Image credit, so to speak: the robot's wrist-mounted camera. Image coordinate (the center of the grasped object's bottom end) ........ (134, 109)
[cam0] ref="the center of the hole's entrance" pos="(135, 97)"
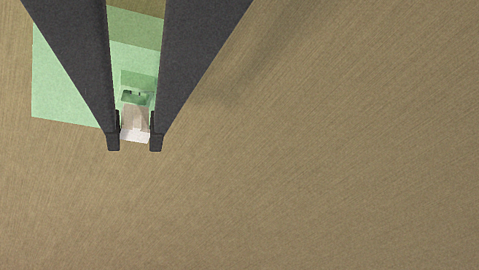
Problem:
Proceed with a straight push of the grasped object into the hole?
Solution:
Yes. It's lined up and straight, so guide it straight in.

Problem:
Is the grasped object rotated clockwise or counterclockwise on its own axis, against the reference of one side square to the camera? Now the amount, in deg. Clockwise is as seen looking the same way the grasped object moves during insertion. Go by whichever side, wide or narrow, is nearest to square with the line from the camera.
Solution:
13.0° clockwise

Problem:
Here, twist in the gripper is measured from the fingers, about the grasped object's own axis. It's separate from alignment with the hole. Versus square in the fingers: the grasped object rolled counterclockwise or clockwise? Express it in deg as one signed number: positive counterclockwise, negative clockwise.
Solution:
-13.0

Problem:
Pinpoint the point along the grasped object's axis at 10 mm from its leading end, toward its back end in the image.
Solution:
(134, 126)

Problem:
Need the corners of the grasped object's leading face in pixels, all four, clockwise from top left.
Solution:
(124, 102), (149, 107), (145, 117), (120, 112)

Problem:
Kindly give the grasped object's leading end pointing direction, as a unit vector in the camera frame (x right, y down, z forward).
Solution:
[-0.03, -0.85, 0.53]

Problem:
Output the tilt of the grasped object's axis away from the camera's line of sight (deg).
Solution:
46.2

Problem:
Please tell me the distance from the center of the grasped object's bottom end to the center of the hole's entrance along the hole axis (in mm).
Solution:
8

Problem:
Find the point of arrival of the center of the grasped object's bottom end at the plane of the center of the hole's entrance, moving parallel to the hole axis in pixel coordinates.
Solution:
(135, 97)

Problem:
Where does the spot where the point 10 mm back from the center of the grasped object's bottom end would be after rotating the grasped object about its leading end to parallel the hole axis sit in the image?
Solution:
(134, 126)

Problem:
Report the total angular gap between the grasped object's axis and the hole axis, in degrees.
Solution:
0.1
